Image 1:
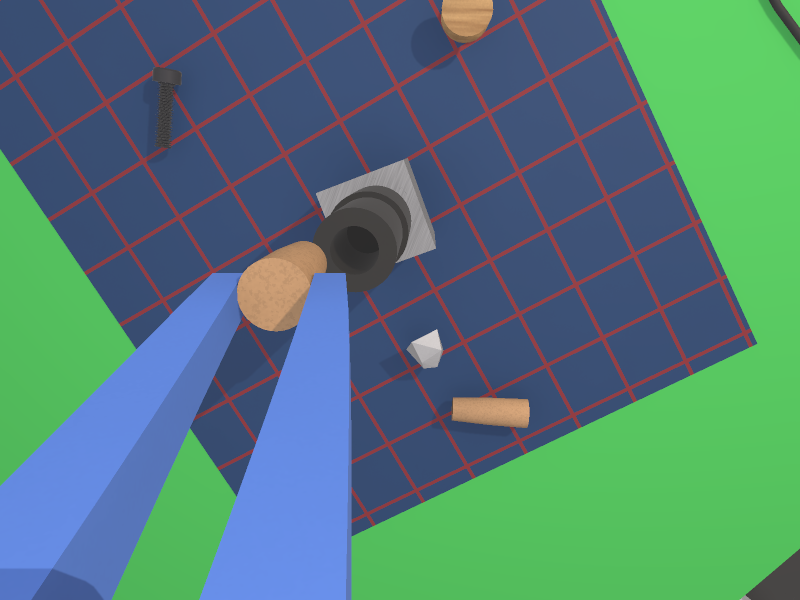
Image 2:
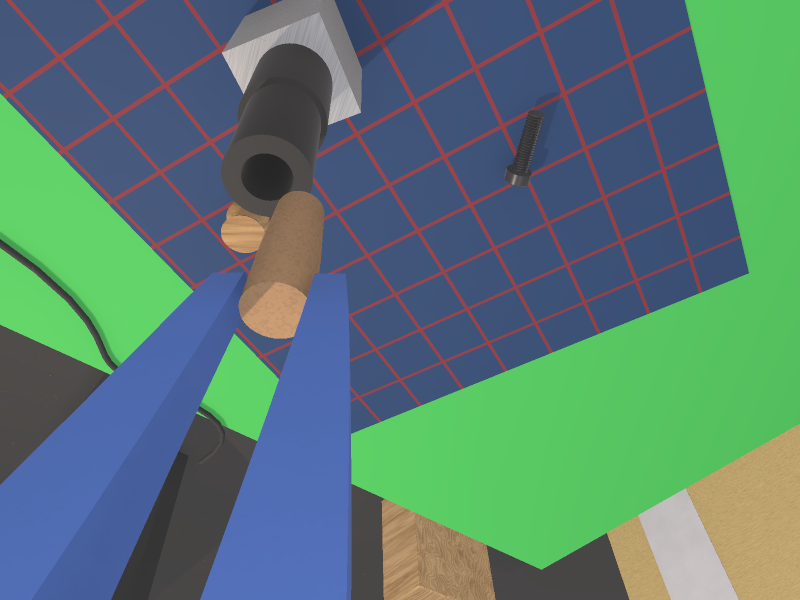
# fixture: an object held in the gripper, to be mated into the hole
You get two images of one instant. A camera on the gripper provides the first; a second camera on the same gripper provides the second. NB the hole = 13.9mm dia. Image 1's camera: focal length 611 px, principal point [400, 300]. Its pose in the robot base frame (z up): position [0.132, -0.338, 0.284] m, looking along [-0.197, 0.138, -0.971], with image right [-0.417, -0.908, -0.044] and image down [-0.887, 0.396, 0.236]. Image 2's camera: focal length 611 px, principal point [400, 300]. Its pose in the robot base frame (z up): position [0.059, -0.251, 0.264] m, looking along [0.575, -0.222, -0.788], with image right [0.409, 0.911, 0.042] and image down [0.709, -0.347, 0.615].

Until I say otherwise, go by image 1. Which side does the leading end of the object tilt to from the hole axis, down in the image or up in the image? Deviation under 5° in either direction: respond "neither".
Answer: neither
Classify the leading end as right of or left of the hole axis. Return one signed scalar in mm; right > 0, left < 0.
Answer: -11
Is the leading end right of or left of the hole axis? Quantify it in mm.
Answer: left, 11 mm
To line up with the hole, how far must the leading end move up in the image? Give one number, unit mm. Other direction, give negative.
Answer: 0
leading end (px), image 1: [304, 263]
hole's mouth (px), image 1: [354, 250]
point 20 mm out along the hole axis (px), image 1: [345, 263]
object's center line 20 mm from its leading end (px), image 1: [290, 278]
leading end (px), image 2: [300, 211]
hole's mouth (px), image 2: [267, 177]
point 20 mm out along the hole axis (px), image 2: [256, 215]
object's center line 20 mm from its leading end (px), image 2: [288, 259]
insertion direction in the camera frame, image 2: [-0.04, -0.61, 0.79]
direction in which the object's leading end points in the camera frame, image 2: [0.00, -0.63, 0.78]
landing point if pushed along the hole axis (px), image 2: [306, 176]
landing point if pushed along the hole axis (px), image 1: [317, 251]
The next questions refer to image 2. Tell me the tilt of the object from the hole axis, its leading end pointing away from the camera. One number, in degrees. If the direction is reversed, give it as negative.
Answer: -2
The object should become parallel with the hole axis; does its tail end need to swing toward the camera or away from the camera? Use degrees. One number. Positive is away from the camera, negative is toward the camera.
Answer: -2
